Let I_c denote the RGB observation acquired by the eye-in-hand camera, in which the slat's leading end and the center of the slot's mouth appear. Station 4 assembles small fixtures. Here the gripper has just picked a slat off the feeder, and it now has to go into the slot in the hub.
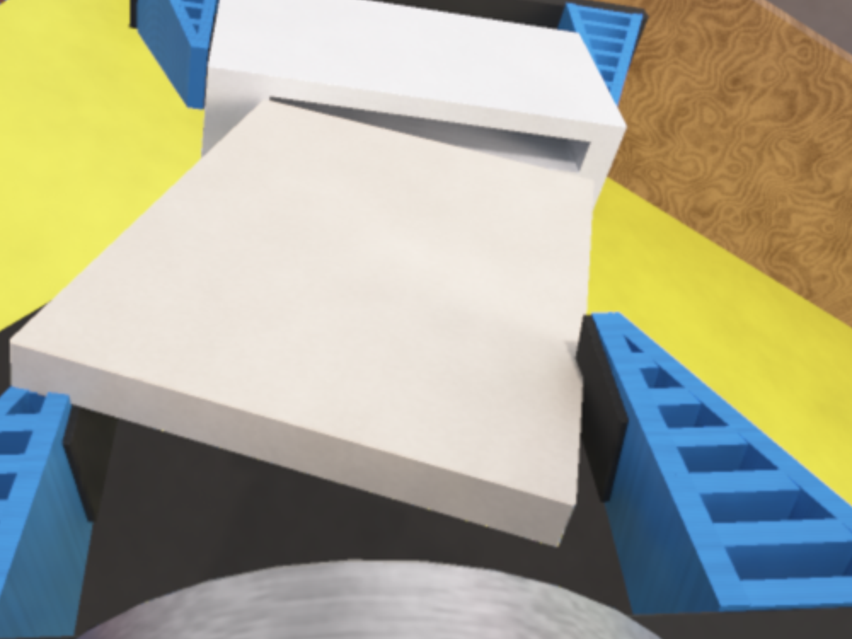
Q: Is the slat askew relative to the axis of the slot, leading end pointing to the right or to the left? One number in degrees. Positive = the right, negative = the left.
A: 12.7
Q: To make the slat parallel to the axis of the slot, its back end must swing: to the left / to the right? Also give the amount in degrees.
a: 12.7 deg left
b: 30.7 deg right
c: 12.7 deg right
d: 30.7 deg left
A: c
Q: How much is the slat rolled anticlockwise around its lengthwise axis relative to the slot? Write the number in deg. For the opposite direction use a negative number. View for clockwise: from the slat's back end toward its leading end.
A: 1.2
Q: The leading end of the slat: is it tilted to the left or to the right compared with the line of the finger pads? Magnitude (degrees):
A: right, 15.0 deg
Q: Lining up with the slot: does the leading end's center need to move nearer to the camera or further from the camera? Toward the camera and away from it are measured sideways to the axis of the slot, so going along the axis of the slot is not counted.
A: further
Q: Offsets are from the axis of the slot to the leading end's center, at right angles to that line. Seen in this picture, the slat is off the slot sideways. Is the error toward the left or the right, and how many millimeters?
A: Toward the left, 2.0 mm
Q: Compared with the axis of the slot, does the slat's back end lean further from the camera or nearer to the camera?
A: nearer
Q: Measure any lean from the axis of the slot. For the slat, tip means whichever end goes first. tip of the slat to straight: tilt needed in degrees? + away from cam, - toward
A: -13.2°
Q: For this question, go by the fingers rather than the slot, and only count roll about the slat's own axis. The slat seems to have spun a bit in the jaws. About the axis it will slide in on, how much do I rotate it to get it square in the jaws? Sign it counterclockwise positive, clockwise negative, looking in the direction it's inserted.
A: 11.7°
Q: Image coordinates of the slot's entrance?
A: [429, 135]
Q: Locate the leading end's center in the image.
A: [421, 154]
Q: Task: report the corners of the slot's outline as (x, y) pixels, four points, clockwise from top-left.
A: [269, 95], [591, 141], [579, 172], [265, 129]
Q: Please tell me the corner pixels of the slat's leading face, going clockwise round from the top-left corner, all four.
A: [264, 99], [593, 180], [583, 211], [260, 131]
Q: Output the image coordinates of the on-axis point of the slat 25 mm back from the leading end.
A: [395, 208]
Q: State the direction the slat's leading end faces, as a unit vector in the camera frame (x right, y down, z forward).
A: [0.25, -0.51, 0.82]
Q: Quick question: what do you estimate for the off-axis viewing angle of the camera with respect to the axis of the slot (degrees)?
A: 29.4 deg
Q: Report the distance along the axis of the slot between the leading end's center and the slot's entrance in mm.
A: 9.0 mm
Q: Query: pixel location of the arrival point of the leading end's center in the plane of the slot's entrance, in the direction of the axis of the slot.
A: [417, 130]
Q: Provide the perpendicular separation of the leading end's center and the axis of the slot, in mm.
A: 2.6 mm
